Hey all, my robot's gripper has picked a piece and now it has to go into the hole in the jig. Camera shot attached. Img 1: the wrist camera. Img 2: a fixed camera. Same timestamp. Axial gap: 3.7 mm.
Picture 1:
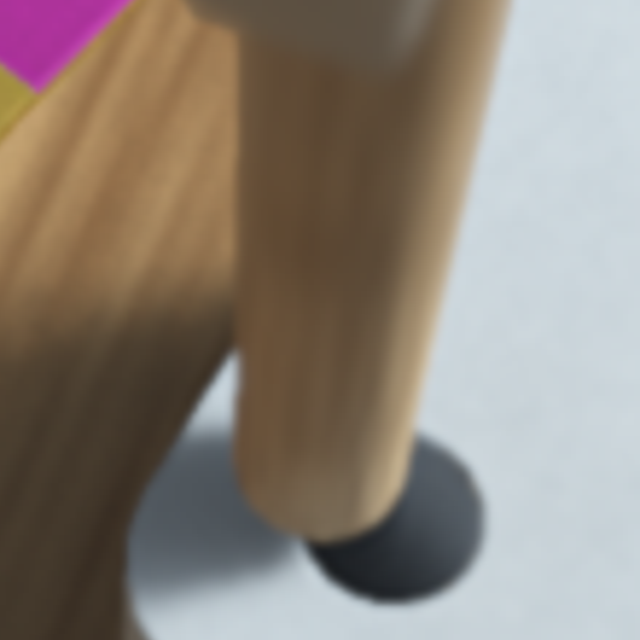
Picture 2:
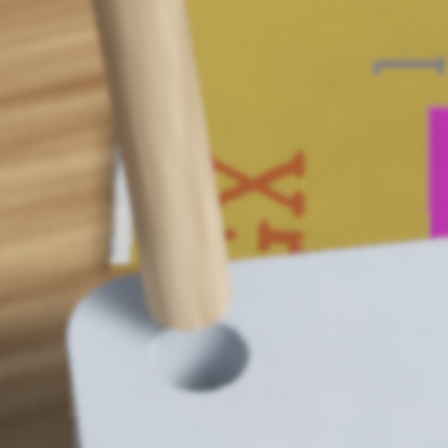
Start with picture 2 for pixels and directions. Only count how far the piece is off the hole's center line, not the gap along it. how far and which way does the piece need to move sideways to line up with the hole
1.0 mm right

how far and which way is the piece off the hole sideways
1.0 mm left

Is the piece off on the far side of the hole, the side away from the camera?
Yes

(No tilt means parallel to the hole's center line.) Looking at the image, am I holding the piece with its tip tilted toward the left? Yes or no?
No

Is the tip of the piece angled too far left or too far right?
Too far right

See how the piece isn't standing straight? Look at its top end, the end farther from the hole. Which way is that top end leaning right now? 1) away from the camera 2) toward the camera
2

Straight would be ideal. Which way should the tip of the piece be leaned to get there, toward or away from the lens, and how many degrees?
Toward the lens, 2°
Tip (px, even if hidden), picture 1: x=318, y=460
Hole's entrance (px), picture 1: x=388, y=515
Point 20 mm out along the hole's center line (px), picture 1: x=424, y=370
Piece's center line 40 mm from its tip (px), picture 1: x=352, y=177
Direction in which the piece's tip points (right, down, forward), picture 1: [0.06, 0.39, 0.92]
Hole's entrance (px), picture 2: x=200, y=353
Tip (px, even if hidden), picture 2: x=190, y=301
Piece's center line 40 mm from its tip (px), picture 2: x=147, y=57
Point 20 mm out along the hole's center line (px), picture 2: x=198, y=231
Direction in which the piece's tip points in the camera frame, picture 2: [0.08, 0.71, 0.70]
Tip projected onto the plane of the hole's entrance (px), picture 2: x=190, y=323
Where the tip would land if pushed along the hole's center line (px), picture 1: x=314, y=485

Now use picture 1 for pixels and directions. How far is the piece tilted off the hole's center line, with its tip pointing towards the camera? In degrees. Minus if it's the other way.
-6

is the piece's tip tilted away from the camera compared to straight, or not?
yes
